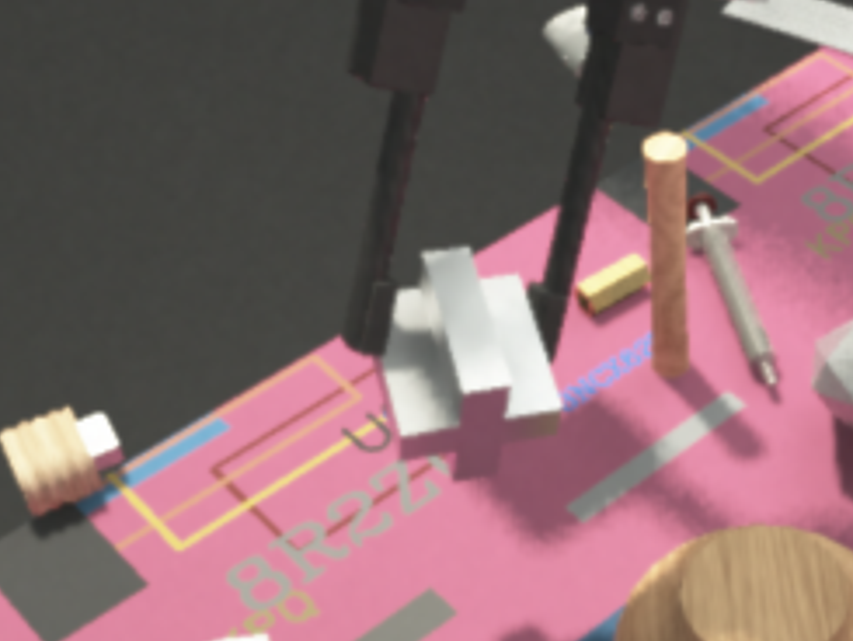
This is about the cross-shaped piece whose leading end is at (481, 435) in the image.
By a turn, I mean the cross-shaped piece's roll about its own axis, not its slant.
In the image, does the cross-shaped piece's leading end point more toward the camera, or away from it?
toward
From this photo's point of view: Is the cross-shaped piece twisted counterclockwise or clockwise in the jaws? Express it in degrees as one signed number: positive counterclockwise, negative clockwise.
19
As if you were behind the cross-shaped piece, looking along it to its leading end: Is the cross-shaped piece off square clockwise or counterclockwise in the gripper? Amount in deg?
clockwise, 19°
